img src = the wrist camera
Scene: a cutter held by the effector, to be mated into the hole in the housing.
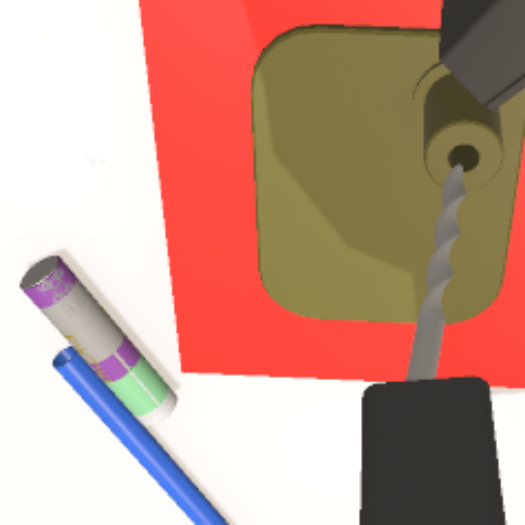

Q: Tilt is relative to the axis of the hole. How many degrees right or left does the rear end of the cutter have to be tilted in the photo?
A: 8° right.
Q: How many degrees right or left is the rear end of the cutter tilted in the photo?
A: 8° left.
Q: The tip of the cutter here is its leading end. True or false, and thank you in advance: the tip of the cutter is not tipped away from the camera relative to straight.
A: True
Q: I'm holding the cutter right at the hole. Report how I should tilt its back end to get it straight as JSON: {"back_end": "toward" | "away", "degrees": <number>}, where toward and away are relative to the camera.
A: {"back_end": "toward", "degrees": 4}
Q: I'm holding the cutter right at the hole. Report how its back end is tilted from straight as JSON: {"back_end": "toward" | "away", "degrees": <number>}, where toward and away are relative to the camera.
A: {"back_end": "away", "degrees": 4}
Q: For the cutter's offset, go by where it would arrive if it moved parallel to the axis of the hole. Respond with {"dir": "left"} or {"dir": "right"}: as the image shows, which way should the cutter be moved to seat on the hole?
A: {"dir": "right"}
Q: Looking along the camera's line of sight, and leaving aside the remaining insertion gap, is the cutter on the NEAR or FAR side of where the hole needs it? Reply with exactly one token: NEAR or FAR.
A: FAR
